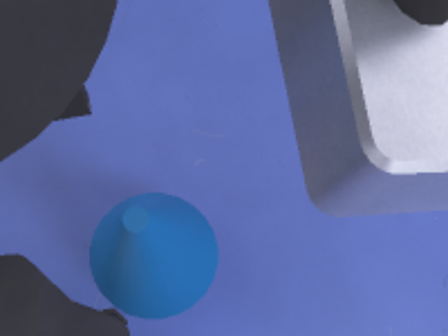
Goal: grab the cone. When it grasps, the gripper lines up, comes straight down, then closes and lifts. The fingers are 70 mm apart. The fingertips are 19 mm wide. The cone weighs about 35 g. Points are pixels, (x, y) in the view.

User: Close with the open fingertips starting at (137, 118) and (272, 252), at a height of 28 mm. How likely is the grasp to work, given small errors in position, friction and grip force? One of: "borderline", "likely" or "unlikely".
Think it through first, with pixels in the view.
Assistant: Way in: clear.
Between the pads: nothing. They close 6 mm to the side of it.
Answer: unlikely
